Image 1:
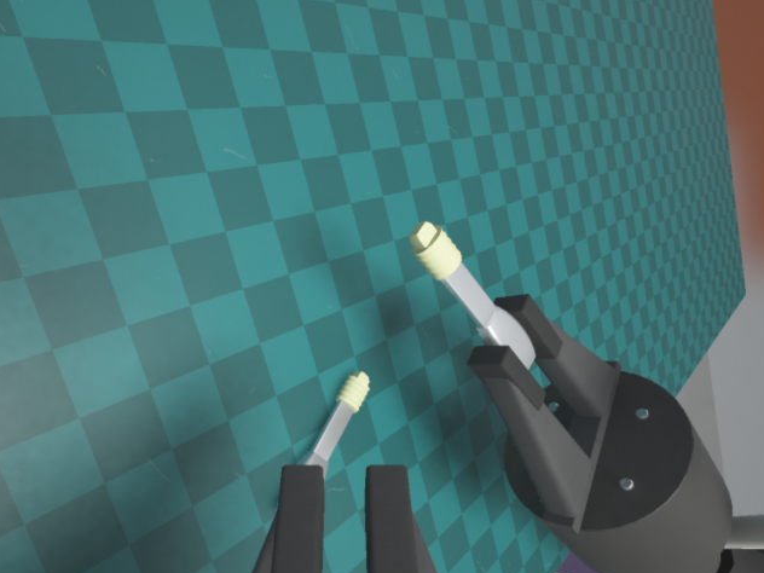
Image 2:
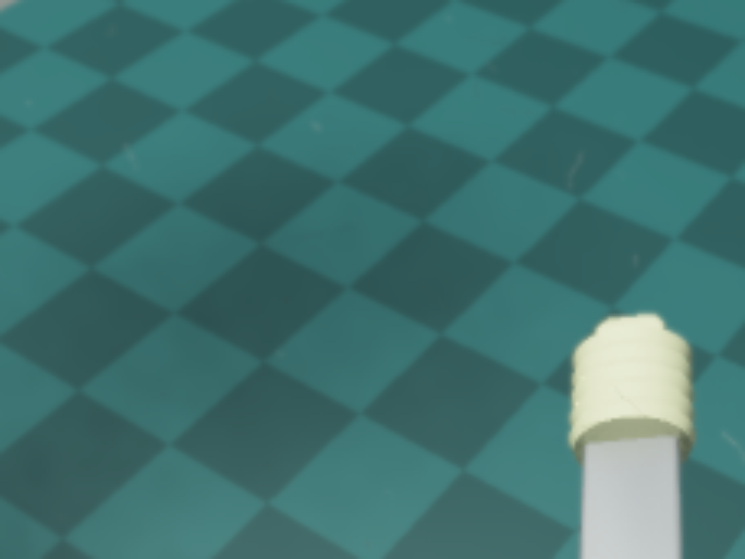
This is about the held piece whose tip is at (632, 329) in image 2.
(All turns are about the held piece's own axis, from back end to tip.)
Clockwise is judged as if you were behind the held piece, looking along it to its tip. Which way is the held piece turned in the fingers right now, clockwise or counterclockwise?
Counterclockwise
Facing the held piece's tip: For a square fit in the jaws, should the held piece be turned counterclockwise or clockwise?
Counterclockwise
